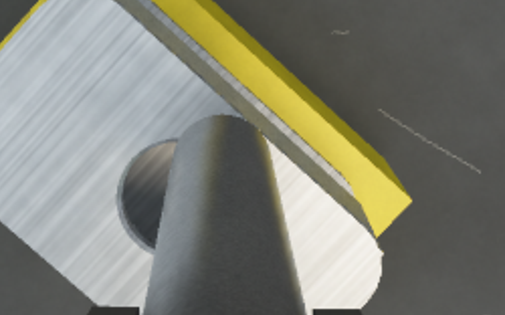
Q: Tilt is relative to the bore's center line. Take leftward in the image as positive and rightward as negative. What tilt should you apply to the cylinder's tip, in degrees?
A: -2°
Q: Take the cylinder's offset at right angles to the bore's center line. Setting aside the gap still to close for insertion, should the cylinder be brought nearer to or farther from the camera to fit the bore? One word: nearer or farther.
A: farther
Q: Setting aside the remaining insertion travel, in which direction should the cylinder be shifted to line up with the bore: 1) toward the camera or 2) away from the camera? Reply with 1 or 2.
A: 2
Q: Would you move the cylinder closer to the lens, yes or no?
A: No
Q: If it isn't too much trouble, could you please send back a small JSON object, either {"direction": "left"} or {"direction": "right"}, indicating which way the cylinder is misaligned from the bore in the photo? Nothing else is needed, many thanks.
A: {"direction": "right"}
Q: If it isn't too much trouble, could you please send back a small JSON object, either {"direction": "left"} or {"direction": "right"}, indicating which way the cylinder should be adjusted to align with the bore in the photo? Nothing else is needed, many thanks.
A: {"direction": "left"}
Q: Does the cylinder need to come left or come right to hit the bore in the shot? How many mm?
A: Left, 7.1 mm
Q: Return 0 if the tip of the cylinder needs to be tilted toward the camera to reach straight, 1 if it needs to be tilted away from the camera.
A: 1
